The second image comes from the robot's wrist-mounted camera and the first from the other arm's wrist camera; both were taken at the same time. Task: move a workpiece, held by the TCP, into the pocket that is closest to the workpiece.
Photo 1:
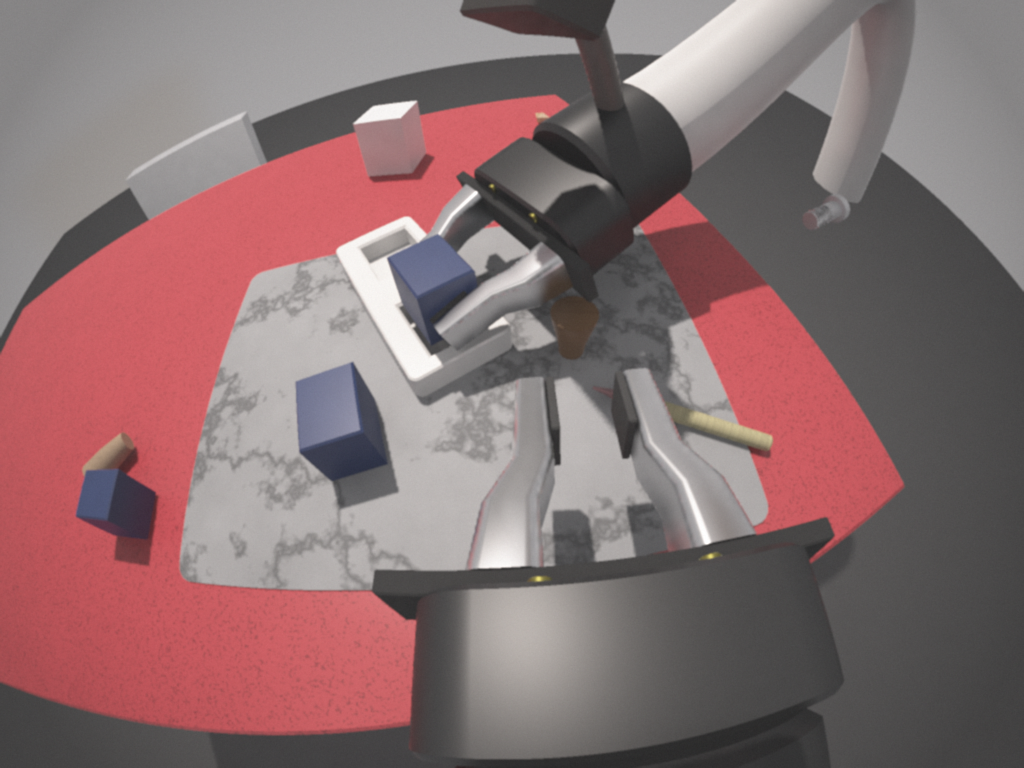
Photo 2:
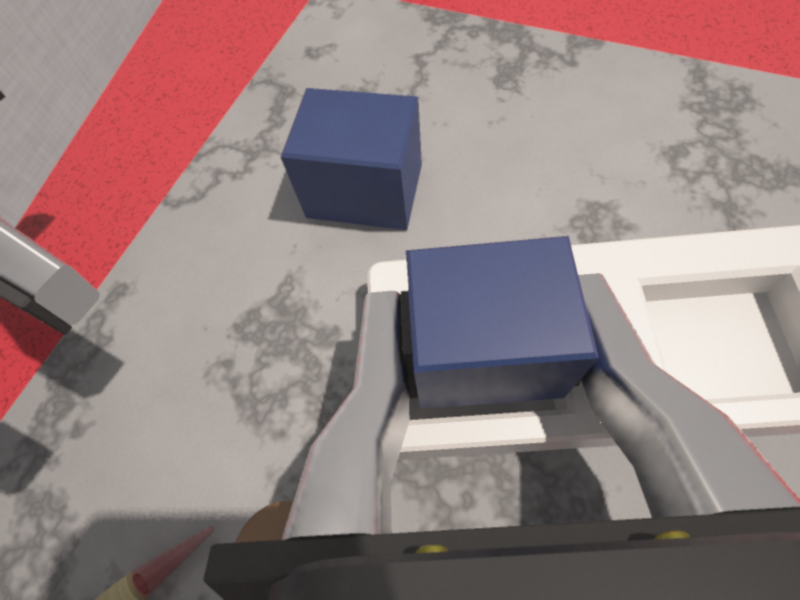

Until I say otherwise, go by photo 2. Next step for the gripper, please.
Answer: It's lined up and straight, so slide it straight in.
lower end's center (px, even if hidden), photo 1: [440, 311]
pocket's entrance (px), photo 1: [441, 313]
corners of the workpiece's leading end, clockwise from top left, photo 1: [404, 304], [447, 282], [479, 320], [432, 344]
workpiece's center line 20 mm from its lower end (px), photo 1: [433, 283]
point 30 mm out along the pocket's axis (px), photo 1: [430, 268]
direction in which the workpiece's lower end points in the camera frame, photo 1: [0.05, 0.55, 0.83]
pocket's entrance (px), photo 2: [479, 352]
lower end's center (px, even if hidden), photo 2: [484, 351]
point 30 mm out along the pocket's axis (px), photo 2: [489, 305]
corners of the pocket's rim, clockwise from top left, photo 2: [400, 303], [544, 291], [568, 407], [407, 419]
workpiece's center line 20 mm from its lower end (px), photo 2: [490, 322]
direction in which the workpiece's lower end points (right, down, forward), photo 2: [0.09, 0.44, 0.90]
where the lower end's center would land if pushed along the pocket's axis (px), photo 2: [484, 352]
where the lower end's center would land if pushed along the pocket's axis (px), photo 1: [440, 312]
